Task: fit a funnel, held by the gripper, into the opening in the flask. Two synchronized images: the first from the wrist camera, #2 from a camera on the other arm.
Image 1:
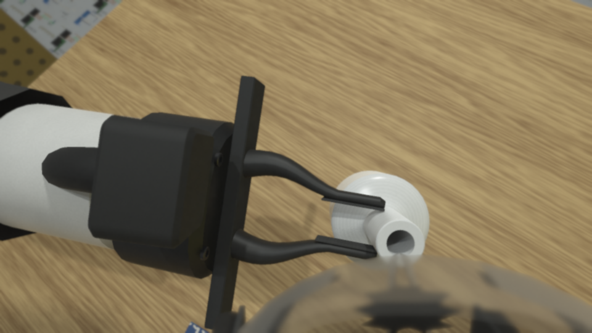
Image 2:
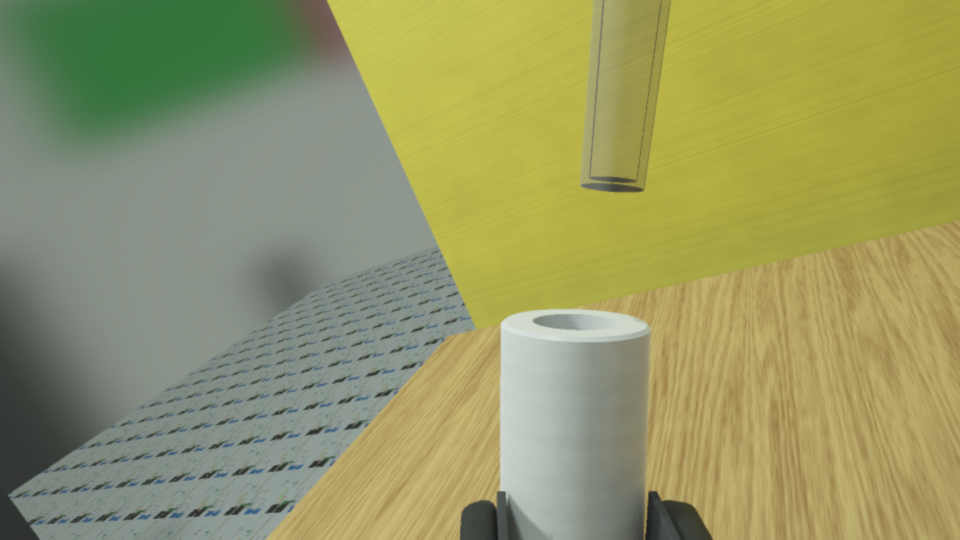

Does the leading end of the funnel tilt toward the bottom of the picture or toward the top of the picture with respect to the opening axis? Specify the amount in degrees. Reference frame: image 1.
Up, 1°
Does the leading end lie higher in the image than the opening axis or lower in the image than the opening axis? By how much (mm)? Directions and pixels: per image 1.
Lower, 2.5 mm
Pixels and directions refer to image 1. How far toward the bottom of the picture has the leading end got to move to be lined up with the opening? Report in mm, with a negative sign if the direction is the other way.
-2.5
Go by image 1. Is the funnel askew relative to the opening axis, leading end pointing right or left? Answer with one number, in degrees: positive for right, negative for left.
+10
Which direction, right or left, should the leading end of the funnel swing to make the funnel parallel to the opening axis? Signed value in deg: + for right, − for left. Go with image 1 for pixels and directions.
-10
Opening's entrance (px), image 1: x=400, y=243
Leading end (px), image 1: x=400, y=264
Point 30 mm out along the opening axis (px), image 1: x=429, y=274
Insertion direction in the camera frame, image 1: [0.06, -0.03, 1.00]
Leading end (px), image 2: x=611, y=187
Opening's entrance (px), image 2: x=574, y=321
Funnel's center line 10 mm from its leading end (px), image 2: x=623, y=80
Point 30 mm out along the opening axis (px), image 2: x=579, y=24
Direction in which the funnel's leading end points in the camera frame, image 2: [-0.04, 0.96, 0.28]
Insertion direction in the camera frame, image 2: [0.00, 0.99, 0.11]
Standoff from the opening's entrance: 13.8 mm
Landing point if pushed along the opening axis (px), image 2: x=608, y=326
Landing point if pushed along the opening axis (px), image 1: x=390, y=251
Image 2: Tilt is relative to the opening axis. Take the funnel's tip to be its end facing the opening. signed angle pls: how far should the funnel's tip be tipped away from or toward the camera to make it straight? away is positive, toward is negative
-10°
